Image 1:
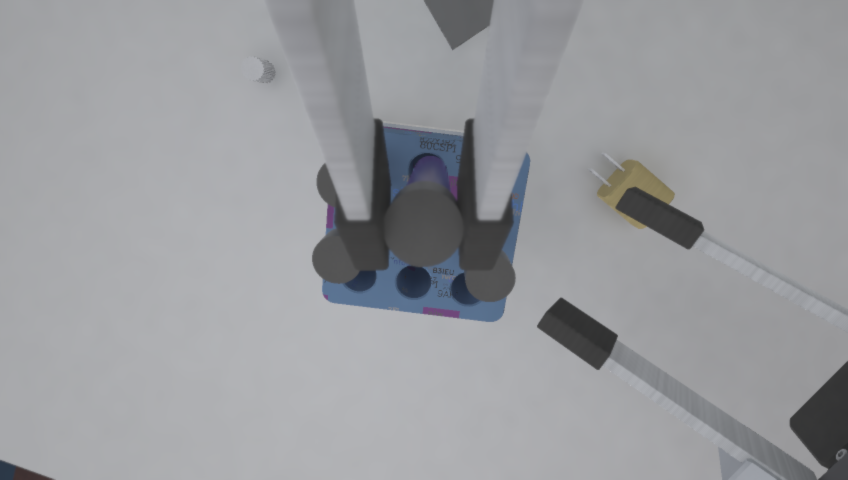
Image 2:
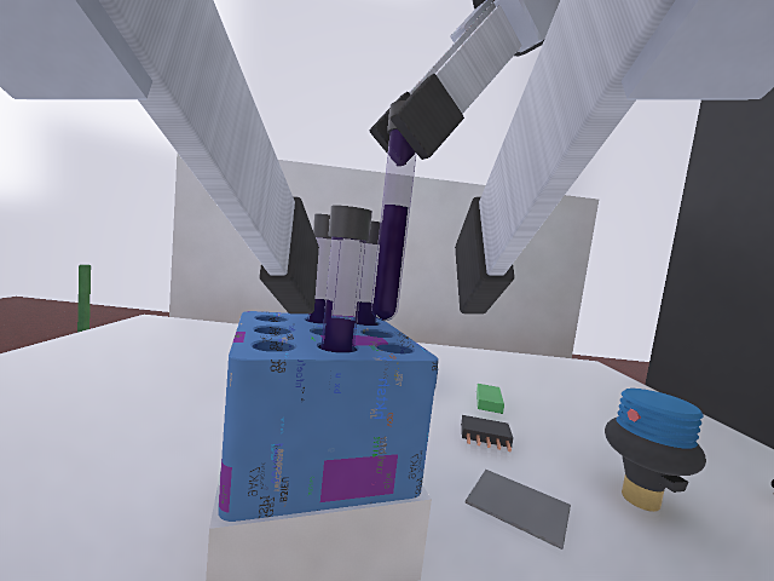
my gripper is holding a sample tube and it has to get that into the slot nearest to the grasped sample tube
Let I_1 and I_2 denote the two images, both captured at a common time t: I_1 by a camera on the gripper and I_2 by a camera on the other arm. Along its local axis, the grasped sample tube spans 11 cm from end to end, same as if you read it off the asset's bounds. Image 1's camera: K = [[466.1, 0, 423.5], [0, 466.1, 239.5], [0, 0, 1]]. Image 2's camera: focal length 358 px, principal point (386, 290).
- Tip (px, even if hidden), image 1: (430, 171)
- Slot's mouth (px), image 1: (426, 172)
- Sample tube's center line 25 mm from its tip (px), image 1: (429, 178)
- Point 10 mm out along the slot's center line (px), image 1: (426, 174)
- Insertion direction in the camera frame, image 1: [0.03, -0.26, 0.97]
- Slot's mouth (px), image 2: (377, 333)
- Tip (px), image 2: (383, 320)
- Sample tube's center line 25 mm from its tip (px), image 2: (388, 274)
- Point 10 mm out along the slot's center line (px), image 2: (380, 315)
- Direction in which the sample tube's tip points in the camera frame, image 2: [-0.11, 0.99, 0.11]
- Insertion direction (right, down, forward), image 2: [-0.11, 0.99, 0.11]
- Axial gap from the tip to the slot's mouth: 7.6 mm
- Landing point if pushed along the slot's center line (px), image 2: (381, 334)
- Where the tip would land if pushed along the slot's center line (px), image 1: (430, 169)
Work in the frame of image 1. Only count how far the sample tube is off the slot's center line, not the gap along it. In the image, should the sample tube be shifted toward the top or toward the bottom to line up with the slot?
Toward the bottom
